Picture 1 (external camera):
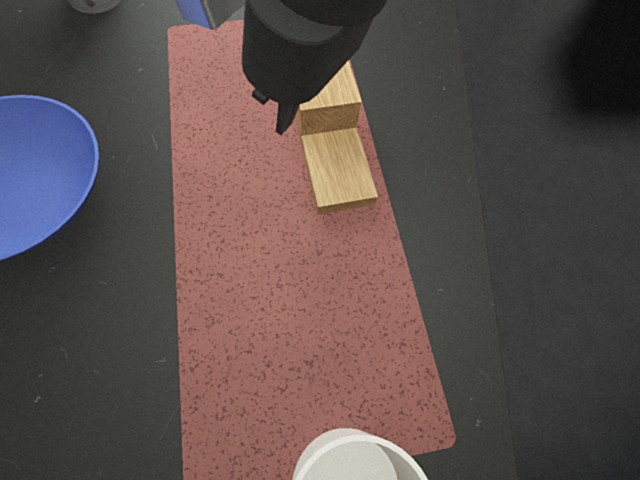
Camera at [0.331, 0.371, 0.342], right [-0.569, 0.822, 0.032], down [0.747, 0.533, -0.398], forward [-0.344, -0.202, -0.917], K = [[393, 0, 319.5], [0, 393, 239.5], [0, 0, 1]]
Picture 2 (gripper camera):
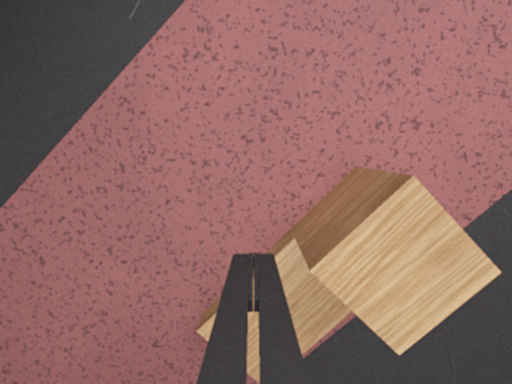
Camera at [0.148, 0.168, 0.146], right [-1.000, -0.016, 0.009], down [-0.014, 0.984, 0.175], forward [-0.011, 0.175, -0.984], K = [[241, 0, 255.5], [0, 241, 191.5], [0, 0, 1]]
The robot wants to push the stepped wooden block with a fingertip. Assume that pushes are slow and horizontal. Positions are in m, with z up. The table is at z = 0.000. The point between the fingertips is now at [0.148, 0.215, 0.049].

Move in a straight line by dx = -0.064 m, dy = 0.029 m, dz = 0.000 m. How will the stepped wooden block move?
It slides along with almost no turn.
